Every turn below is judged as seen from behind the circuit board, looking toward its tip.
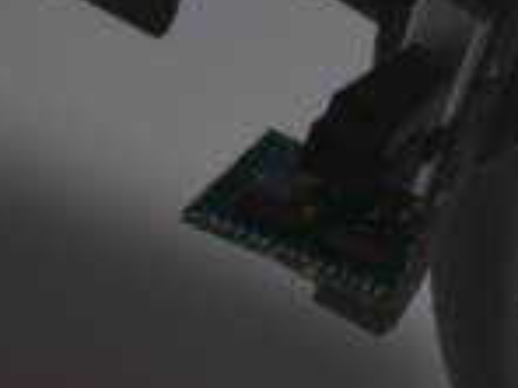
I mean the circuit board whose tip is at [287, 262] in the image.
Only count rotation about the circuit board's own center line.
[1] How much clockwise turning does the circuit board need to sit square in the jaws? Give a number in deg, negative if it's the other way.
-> -6.8
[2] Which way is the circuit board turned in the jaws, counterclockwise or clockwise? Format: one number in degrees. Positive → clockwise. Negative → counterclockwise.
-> 6.8
